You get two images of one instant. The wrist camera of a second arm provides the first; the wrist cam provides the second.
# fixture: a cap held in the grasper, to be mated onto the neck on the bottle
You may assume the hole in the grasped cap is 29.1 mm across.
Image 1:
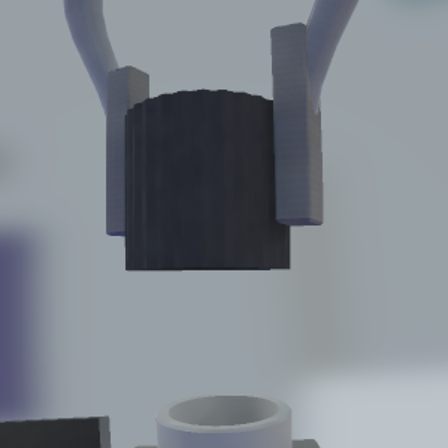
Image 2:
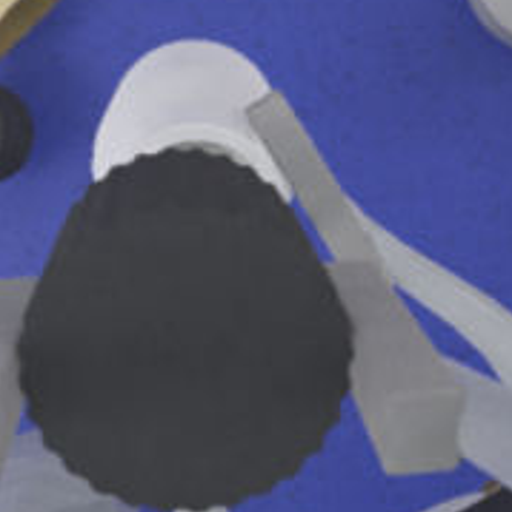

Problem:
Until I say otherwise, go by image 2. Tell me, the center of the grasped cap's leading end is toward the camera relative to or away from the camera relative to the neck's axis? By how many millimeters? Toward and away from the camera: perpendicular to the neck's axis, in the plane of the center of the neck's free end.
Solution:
0.0 mm
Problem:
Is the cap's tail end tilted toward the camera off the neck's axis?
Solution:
Yes
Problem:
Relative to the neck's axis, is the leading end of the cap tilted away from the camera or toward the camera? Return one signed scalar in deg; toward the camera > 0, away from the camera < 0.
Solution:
-2
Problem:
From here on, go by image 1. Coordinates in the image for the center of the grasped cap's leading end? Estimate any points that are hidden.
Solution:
(208, 268)
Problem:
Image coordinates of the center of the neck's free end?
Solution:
(223, 409)
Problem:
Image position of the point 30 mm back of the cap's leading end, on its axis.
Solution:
(206, 125)
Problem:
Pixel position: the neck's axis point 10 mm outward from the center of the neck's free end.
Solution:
(221, 361)
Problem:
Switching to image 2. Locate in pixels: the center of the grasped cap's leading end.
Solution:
(181, 273)
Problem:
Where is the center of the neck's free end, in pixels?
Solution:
(196, 212)
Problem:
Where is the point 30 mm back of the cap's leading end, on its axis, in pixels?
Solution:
(185, 362)
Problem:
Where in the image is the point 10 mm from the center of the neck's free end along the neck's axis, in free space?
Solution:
(197, 231)
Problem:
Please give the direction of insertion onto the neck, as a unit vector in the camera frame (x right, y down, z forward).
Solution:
[0.07, -0.25, 0.96]
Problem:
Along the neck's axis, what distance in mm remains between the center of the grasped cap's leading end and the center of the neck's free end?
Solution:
28.9 mm
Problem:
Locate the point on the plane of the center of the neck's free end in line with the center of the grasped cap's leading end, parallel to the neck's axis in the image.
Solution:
(182, 213)
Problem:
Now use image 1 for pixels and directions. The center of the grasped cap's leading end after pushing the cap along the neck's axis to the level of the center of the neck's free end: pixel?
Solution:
(214, 408)
